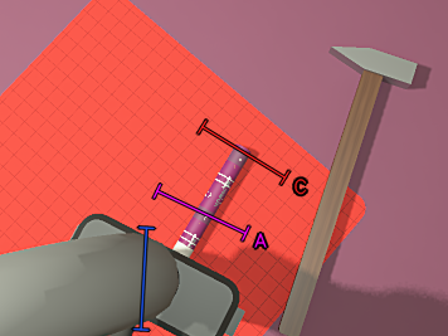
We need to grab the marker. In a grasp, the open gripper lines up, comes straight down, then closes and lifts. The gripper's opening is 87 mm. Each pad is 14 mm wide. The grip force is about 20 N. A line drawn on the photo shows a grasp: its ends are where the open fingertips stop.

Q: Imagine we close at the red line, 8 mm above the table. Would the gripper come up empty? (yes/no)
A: no
